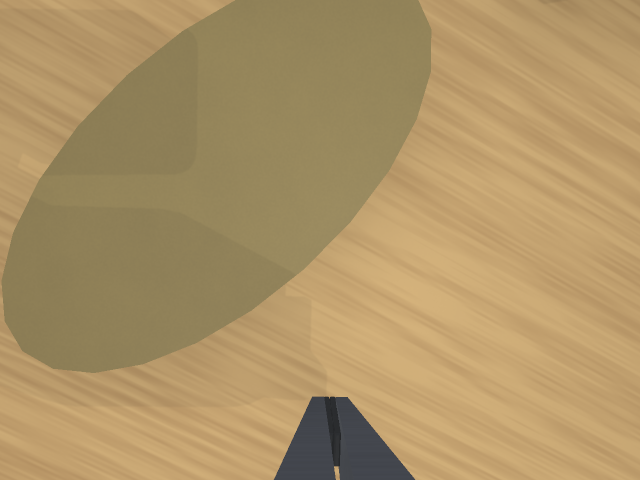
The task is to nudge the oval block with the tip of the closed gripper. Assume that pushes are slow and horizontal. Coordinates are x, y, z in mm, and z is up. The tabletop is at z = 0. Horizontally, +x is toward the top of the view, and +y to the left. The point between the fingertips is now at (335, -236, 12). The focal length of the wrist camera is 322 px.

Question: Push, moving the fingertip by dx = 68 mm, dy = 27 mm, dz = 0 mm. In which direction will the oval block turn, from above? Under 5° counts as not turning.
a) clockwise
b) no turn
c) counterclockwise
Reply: b
